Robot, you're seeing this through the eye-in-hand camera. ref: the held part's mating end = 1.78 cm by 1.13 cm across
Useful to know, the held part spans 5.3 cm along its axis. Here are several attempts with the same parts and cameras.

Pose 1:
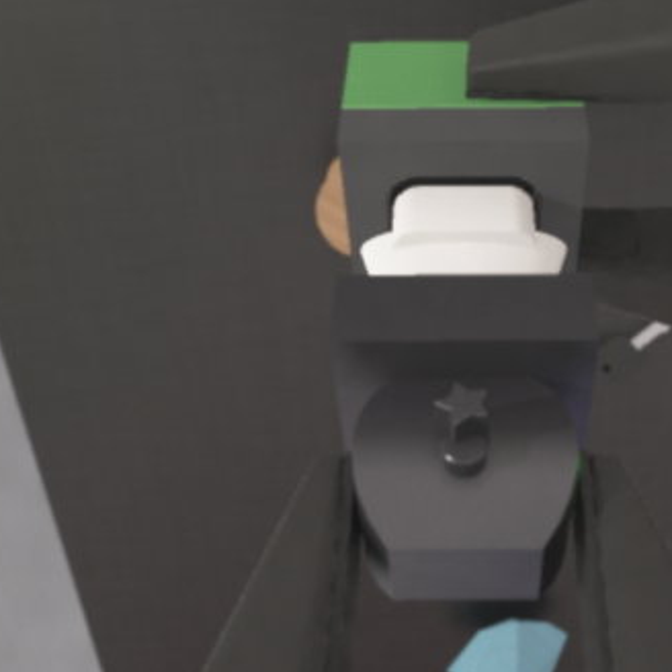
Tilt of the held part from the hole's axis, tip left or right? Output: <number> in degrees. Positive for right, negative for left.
0.0
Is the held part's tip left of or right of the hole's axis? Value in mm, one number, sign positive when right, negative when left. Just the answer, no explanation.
0
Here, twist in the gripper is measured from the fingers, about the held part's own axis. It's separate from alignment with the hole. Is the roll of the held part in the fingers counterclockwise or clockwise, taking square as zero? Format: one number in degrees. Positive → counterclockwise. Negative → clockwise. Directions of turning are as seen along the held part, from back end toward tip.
0.0
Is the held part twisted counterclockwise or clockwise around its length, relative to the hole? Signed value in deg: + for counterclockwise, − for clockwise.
0.0
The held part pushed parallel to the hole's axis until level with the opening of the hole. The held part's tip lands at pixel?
(463, 219)
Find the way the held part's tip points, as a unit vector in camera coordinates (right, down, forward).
[0.00, -0.74, 0.67]
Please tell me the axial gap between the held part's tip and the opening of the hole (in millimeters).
0 mm

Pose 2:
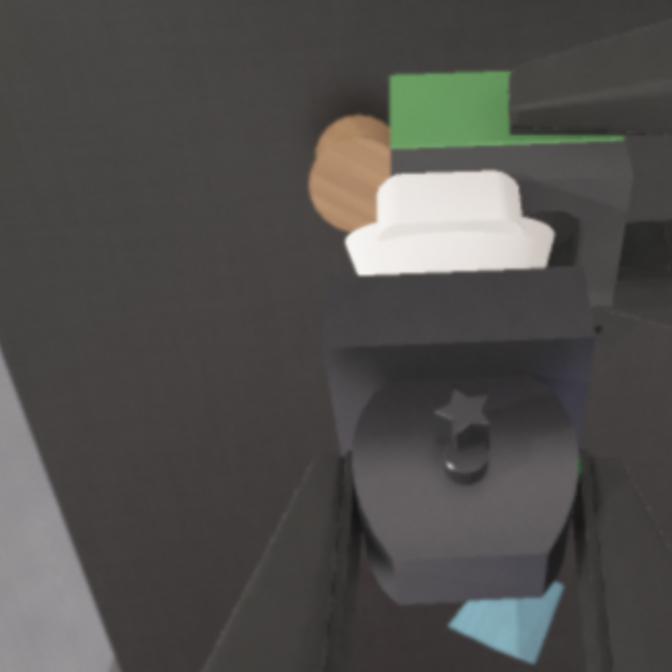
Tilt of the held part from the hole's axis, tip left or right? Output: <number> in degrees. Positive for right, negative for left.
0.0
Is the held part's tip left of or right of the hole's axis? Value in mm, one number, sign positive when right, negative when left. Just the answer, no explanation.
-8
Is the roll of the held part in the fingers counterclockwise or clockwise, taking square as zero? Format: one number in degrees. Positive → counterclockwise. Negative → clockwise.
-0.1
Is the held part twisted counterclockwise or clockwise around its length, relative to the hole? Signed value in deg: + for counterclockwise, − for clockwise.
0.0
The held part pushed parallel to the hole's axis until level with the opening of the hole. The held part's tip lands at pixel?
(448, 204)
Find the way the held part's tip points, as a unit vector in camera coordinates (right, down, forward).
[-0.05, -0.78, 0.62]
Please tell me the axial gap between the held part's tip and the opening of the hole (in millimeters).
0 mm

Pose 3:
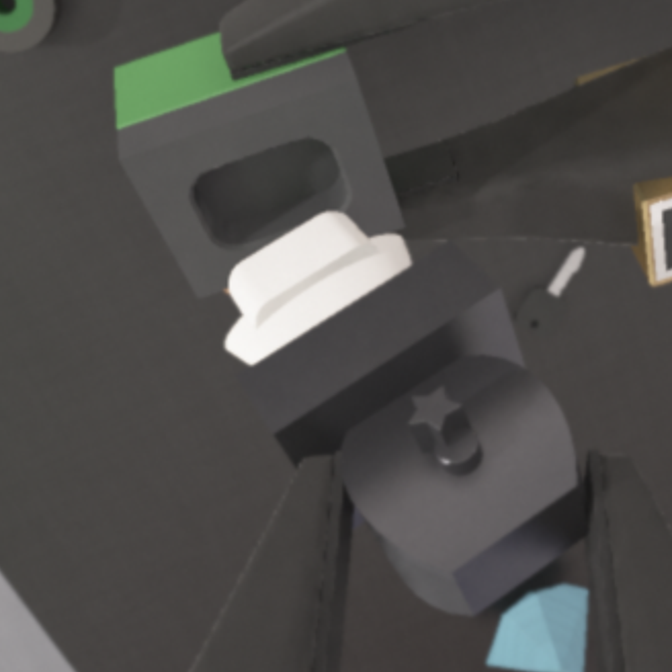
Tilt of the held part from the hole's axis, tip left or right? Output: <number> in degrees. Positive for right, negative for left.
-16.1
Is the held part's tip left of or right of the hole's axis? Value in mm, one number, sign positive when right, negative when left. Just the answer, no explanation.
1
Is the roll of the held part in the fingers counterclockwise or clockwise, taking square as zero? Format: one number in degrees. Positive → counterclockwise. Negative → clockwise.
15.6
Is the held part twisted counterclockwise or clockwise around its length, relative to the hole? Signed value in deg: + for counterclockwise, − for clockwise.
2.6
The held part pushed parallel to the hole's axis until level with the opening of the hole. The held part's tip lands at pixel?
(286, 225)
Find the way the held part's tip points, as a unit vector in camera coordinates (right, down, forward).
[-0.52, -0.58, 0.63]
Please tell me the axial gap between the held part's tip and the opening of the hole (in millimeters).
9 mm

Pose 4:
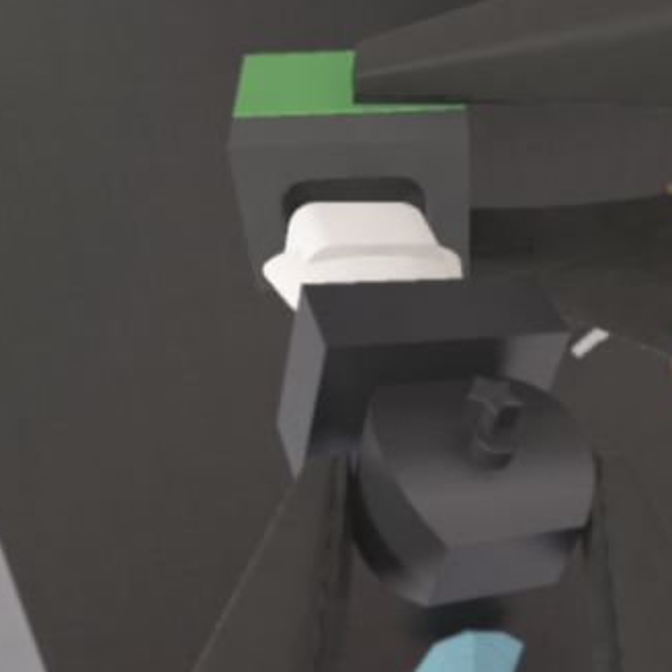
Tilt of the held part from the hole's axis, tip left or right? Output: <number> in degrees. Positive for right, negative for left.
-17.1
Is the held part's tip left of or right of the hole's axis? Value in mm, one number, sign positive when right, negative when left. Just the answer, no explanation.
0
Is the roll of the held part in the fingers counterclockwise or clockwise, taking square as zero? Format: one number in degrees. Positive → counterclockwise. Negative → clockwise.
-15.0
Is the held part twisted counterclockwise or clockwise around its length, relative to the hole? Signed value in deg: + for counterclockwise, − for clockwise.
-15.0
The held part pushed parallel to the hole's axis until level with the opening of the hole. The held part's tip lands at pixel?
(353, 205)
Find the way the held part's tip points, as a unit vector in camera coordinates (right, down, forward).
[-0.35, -0.68, 0.64]
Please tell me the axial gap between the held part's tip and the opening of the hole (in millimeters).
7 mm

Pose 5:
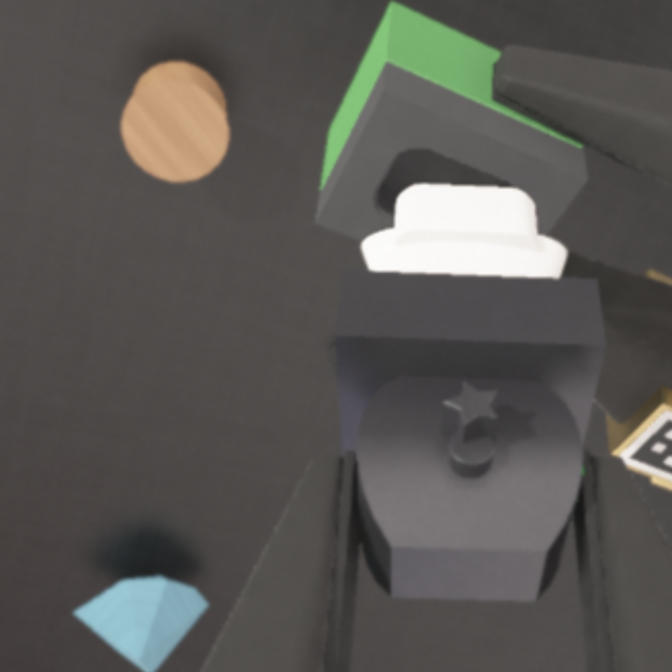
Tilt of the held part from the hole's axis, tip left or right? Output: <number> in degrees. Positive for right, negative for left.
0.0
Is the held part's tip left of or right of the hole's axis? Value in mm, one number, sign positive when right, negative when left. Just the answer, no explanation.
2
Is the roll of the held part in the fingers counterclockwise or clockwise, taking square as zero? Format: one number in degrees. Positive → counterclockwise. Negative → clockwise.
-3.6
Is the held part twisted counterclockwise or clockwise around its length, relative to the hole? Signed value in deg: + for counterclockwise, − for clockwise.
23.9
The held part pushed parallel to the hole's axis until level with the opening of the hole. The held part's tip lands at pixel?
(464, 174)
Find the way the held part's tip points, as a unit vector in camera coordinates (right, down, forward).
[0.00, -0.74, 0.67]
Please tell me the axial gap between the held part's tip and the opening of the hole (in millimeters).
10 mm

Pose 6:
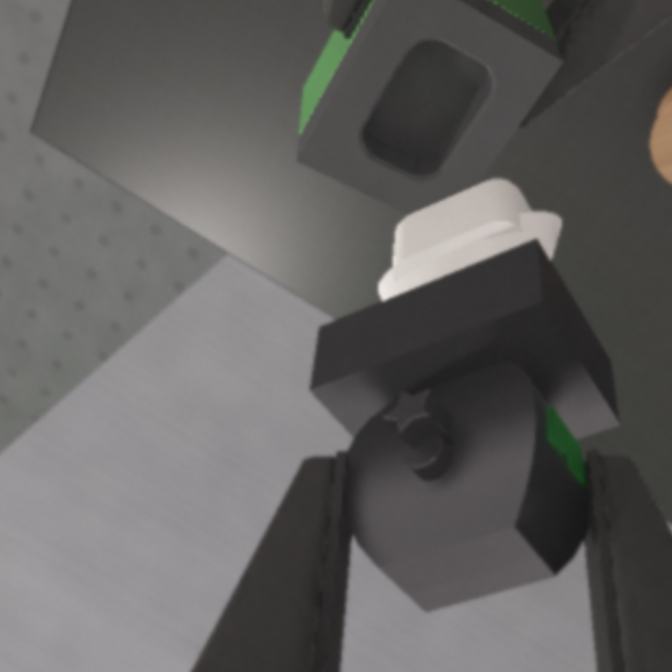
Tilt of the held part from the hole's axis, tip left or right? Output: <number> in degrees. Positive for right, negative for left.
5.0
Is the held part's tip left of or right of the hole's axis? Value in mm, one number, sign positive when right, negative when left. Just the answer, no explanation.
4
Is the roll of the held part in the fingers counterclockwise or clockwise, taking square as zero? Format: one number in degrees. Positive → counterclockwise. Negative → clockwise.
27.5
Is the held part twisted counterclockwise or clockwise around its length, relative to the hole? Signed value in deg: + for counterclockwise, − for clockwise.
-30.0
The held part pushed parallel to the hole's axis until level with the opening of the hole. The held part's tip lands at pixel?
(459, 170)
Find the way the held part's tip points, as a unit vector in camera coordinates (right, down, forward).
[0.00, -0.72, 0.69]
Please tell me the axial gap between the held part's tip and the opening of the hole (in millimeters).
15 mm

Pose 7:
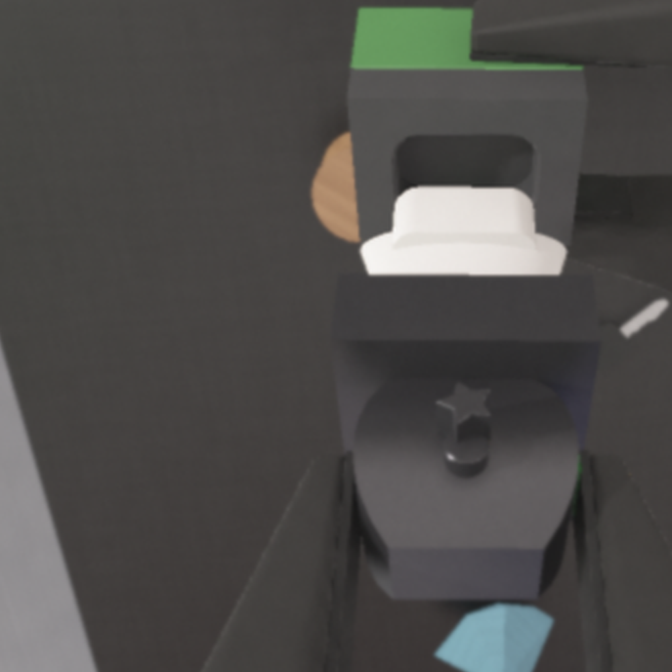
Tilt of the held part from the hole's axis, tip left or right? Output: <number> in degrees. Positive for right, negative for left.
0.0
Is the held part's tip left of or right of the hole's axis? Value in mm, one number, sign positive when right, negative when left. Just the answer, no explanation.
0
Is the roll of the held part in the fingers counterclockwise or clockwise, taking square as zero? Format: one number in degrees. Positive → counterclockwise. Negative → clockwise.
-1.0
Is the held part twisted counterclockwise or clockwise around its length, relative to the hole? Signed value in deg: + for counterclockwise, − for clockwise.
0.0
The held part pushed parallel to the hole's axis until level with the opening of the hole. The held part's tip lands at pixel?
(463, 179)
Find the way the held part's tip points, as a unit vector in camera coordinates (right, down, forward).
[0.00, -0.74, 0.67]
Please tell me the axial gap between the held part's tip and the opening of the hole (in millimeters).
9 mm

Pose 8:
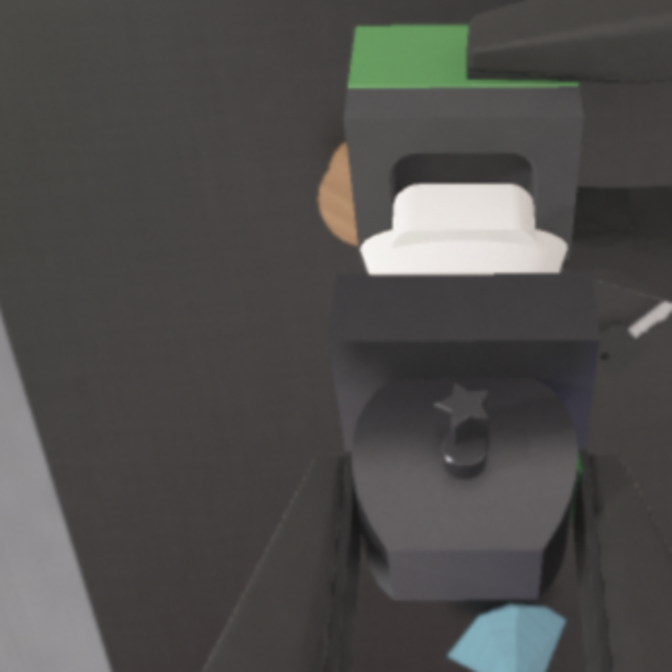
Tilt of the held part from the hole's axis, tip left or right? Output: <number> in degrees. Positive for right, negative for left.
0.0
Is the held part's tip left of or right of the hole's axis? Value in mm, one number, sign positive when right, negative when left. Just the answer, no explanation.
0
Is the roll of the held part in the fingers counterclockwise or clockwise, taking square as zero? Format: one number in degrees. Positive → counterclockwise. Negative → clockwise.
0.0
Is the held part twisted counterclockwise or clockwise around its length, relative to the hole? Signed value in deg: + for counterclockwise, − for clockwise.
0.0
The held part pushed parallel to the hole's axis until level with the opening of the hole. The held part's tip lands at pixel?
(463, 181)
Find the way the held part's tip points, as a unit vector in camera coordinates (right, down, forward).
[0.00, -0.75, 0.66]
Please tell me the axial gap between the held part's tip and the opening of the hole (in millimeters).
8 mm
